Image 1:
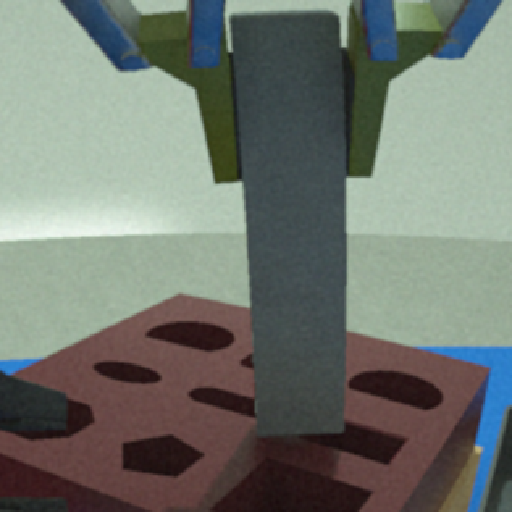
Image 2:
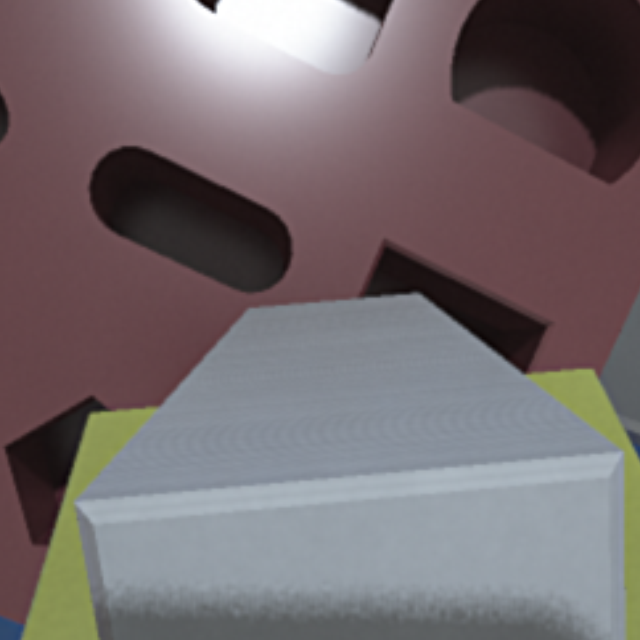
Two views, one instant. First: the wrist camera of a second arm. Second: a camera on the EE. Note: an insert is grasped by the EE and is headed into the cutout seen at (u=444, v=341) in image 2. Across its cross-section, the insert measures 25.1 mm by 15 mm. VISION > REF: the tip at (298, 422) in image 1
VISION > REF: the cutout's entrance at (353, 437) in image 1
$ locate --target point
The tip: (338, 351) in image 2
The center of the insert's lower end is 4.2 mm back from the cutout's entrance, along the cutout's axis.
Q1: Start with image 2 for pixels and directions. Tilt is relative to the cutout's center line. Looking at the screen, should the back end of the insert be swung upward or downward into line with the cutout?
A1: upward

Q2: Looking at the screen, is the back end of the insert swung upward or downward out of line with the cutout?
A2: downward

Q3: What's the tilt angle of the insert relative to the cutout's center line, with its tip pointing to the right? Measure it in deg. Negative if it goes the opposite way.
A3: 5

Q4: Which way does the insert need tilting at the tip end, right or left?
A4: Left

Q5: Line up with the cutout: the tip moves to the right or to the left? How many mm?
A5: right, 17.0 mm

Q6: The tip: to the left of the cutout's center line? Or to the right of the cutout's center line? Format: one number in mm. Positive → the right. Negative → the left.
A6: -17.0

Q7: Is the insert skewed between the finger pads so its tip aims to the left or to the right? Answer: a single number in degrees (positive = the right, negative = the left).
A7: 0

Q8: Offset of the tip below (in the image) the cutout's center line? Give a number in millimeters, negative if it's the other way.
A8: 1.6

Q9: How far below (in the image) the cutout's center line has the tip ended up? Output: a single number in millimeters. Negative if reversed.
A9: 1.6

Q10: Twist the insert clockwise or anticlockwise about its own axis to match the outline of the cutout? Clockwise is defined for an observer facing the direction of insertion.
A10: clockwise

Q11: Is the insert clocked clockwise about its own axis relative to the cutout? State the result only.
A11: no
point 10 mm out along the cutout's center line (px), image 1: (357, 407)
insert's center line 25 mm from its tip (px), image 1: (297, 347)
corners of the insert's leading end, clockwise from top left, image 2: (256, 313), (412, 299), (418, 388), (266, 402)
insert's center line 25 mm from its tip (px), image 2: (340, 374)
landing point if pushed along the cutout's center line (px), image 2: (336, 352)
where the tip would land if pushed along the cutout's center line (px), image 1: (297, 434)

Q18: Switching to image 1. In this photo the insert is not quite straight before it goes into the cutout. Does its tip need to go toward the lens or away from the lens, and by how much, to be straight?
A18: Toward the lens, 7°

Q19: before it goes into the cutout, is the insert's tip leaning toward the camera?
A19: no
